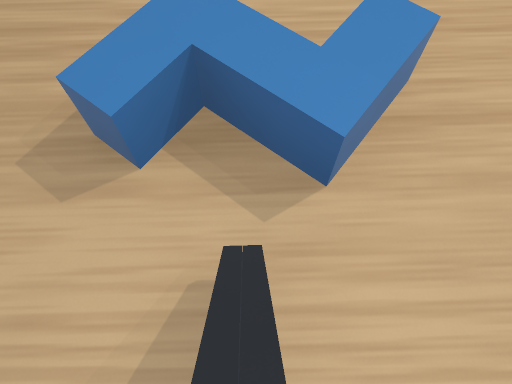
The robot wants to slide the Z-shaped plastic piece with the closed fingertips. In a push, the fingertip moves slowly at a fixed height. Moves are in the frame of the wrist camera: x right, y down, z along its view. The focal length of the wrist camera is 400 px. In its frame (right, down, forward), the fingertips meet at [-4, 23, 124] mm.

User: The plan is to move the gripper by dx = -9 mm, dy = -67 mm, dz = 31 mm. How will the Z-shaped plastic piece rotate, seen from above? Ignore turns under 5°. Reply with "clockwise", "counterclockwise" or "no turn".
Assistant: clockwise
